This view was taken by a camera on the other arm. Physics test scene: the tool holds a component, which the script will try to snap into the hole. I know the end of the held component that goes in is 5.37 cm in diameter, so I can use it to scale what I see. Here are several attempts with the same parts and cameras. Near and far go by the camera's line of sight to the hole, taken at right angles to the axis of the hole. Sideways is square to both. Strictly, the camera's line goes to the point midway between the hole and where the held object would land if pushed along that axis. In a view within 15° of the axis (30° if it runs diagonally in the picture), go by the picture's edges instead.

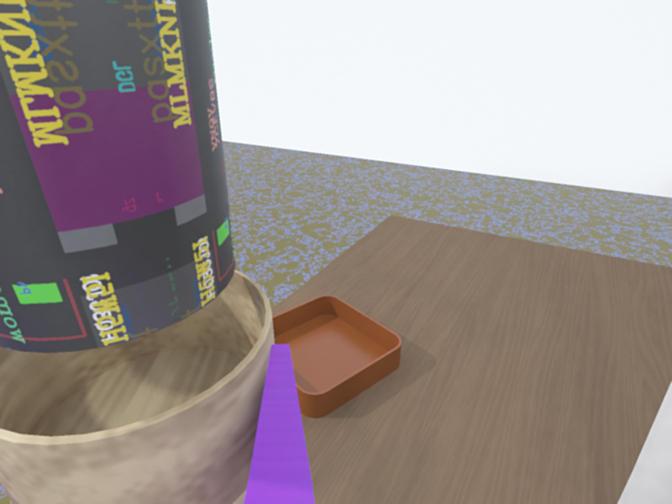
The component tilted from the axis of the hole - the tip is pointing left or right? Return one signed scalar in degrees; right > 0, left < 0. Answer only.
0

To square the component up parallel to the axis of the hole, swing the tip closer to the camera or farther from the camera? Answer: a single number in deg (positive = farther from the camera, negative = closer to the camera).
0

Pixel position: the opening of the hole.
(131, 324)

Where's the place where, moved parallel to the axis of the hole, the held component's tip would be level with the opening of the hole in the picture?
(131, 324)

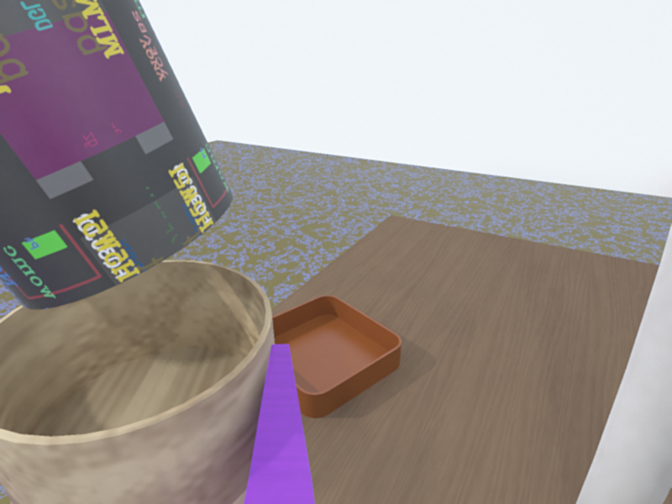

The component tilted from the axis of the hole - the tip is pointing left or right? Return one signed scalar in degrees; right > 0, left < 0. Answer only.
18

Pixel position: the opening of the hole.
(131, 324)

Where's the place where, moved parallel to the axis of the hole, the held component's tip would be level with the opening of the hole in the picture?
(148, 300)

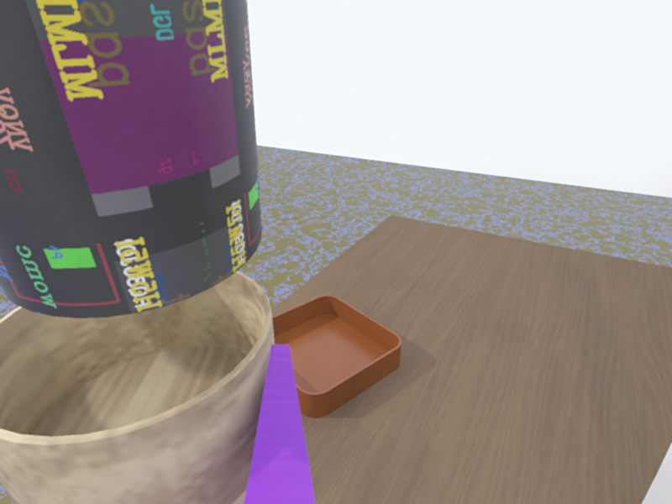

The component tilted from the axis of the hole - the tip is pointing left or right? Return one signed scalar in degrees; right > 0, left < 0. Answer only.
2

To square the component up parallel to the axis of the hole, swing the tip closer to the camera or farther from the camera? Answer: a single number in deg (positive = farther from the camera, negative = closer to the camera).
-6

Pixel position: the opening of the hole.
(131, 324)

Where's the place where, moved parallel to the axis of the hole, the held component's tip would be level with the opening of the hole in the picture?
(161, 322)

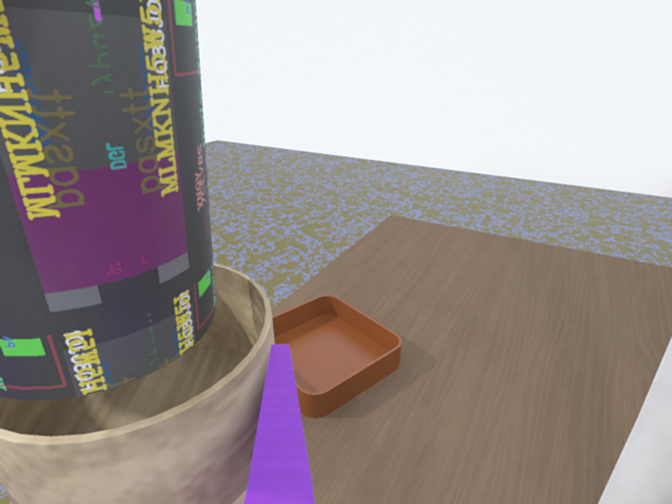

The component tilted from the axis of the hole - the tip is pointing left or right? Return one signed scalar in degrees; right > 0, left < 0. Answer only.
-3

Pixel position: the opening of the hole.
(131, 324)

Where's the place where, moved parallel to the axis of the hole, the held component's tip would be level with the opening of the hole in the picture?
(103, 328)

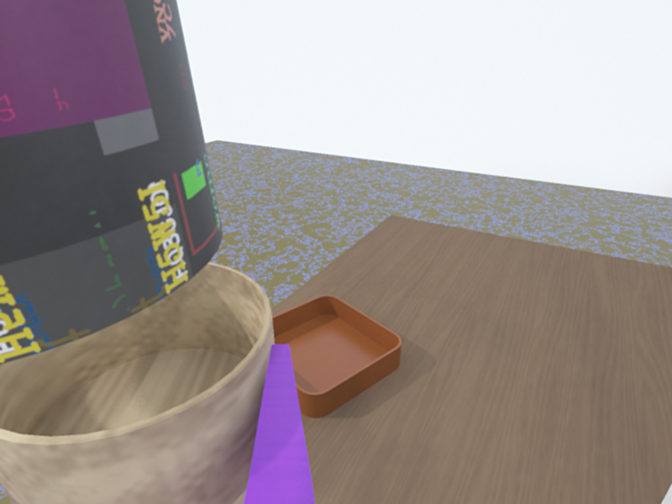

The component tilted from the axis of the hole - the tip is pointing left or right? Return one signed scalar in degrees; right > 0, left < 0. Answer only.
3

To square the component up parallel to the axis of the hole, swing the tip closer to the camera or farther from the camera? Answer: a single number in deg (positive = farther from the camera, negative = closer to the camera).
3

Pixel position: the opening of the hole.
(131, 324)

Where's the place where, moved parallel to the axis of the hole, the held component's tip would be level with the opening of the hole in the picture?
(103, 401)

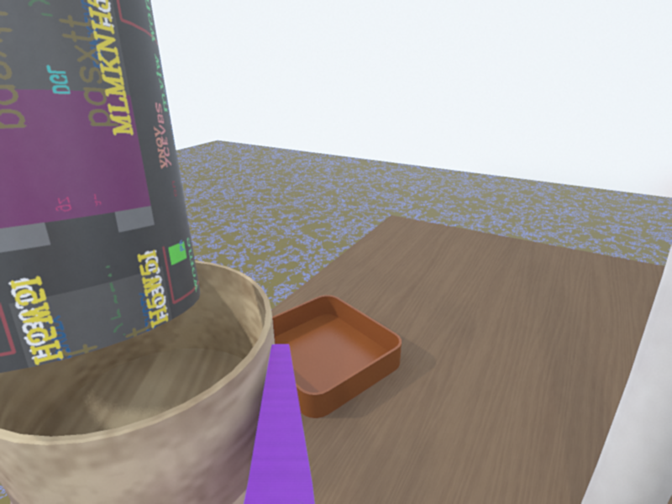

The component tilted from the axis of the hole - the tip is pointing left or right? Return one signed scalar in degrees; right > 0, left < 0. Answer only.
-3

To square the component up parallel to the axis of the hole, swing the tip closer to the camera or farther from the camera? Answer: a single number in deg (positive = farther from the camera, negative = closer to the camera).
16

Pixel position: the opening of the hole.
(131, 324)

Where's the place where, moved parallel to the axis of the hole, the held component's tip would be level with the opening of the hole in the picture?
(85, 344)

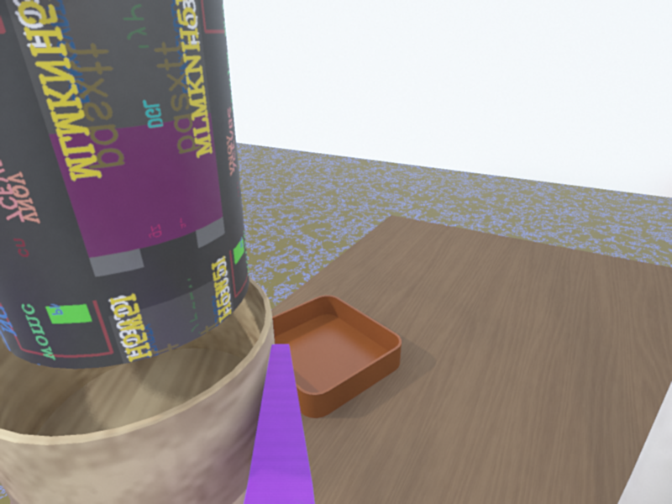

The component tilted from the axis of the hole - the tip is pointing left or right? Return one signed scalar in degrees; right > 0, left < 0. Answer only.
0

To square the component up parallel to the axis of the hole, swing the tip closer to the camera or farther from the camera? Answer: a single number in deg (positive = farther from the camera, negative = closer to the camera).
0

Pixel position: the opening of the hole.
(131, 324)

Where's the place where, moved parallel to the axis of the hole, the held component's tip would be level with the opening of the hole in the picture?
(143, 320)
